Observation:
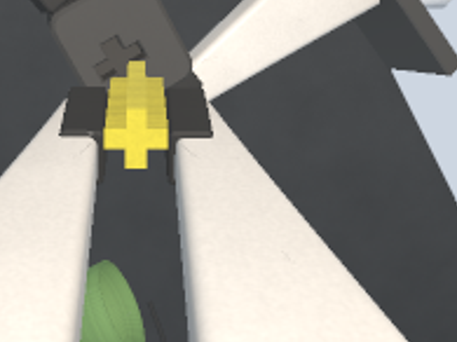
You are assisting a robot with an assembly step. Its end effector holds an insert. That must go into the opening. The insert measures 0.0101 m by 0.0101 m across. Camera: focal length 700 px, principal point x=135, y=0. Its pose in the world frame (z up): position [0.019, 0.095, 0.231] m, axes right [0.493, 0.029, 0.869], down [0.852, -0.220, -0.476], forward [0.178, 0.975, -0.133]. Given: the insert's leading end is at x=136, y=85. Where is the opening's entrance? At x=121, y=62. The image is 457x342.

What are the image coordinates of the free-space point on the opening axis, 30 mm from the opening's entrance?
x=146, y=96
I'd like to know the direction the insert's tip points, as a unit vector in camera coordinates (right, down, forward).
[0.00, -0.20, 0.98]
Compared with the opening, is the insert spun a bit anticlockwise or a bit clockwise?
clockwise
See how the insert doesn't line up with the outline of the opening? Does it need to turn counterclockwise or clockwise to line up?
counterclockwise
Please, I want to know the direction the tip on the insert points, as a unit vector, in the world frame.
[0.00, 1.00, -0.03]
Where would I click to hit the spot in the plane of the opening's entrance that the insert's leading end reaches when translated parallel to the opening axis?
x=126, y=71
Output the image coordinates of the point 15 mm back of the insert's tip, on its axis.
x=136, y=112
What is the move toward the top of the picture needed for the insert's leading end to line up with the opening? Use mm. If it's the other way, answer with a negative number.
2.1
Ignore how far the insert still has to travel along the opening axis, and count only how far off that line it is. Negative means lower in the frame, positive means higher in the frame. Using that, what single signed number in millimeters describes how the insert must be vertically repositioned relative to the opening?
+2.1 mm
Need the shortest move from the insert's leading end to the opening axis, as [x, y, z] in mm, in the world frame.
[-2.4, 0.0, 0.0]
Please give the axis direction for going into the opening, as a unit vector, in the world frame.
[0.00, 0.97, -0.23]
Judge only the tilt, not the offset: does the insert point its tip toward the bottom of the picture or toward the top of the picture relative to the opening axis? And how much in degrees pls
6 degrees up
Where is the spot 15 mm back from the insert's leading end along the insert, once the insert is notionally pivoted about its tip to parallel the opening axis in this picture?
x=151, y=104
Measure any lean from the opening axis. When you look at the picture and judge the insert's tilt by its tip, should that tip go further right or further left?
The tip should go further left.
